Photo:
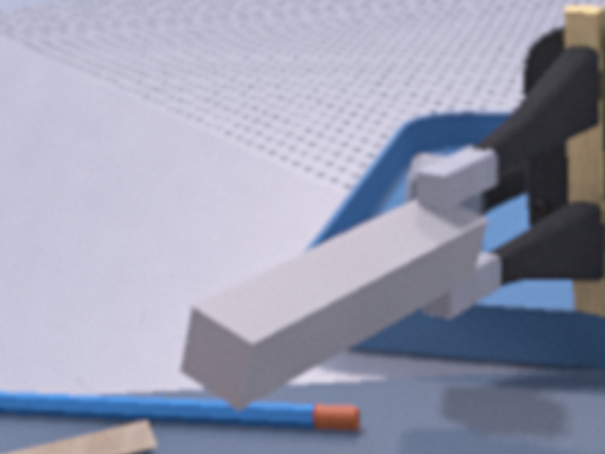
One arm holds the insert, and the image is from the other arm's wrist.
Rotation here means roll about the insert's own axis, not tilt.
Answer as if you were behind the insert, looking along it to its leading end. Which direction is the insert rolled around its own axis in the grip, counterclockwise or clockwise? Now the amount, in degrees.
Counterclockwise, 17°
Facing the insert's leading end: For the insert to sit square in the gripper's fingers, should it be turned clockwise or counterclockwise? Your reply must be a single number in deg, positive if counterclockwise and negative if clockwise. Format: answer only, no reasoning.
17
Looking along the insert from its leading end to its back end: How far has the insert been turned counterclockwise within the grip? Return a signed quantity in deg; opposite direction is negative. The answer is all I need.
-17
